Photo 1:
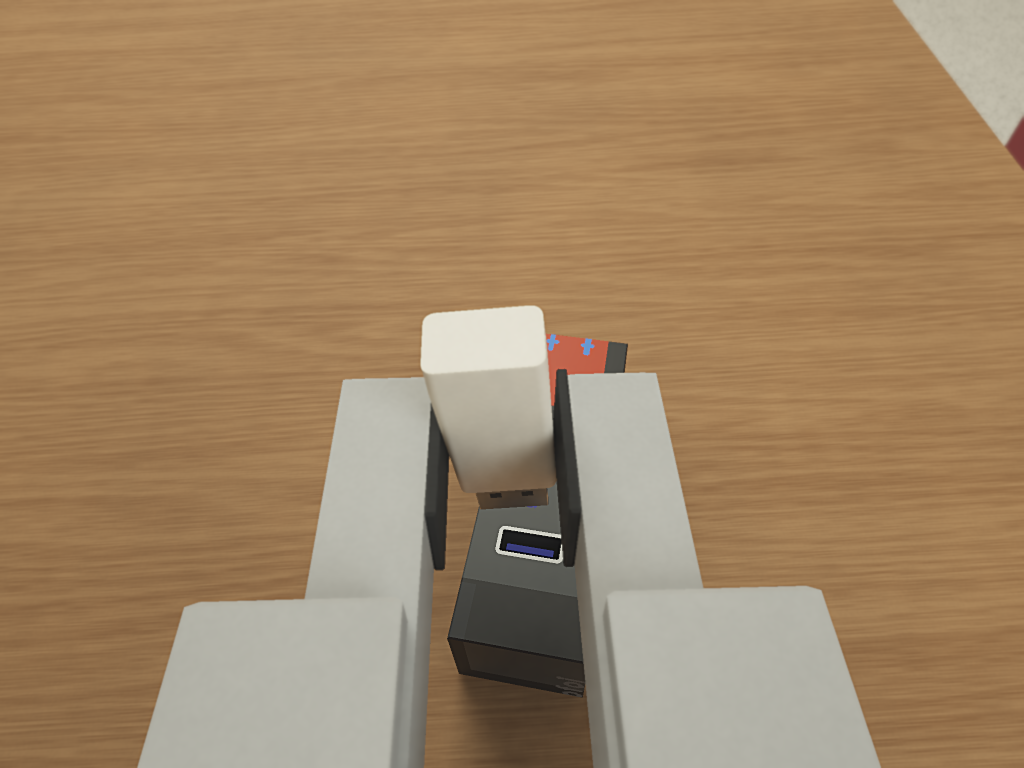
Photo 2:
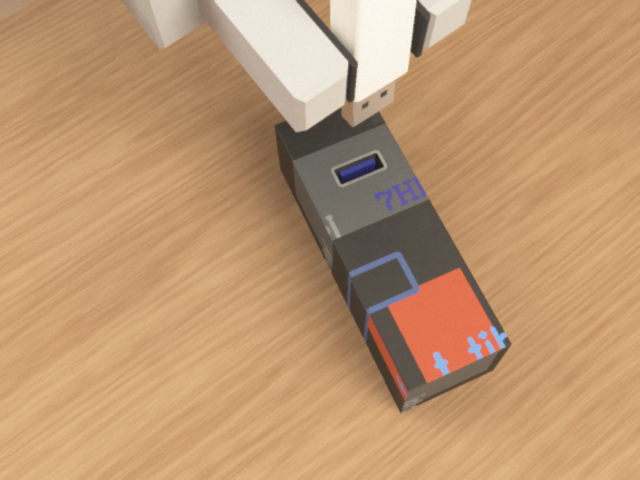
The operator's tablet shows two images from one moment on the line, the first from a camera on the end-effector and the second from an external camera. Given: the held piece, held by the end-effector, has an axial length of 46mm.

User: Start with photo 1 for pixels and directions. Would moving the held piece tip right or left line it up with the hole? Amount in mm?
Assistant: 3 mm right

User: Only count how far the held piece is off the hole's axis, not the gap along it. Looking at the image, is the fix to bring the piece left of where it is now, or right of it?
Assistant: The fix is to bring it right.

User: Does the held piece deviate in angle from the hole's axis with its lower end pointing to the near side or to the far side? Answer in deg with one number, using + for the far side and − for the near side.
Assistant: 3.7

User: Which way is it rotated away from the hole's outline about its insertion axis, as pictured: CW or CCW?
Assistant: CCW

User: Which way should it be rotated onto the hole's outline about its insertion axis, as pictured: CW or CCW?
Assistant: CW

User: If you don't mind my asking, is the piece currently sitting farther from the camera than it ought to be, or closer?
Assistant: closer

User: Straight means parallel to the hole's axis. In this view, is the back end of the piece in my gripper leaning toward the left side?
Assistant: Yes

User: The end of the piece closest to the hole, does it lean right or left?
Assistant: It leans right.
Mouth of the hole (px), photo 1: (530, 544)
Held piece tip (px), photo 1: (513, 496)
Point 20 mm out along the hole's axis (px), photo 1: (529, 498)
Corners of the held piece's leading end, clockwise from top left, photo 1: (479, 486), (547, 482), (548, 505), (480, 510)
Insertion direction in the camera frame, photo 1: [0.03, 0.60, 0.80]
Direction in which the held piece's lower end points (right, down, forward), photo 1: [0.08, 0.54, 0.84]
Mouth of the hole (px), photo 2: (359, 168)
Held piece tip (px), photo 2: (367, 108)
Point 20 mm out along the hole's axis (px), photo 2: (361, 127)
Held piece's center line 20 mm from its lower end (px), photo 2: (370, 49)
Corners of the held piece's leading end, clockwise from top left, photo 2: (340, 115), (381, 90), (393, 102), (352, 128)
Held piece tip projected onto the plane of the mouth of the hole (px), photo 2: (364, 159)
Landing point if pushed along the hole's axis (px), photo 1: (517, 551)
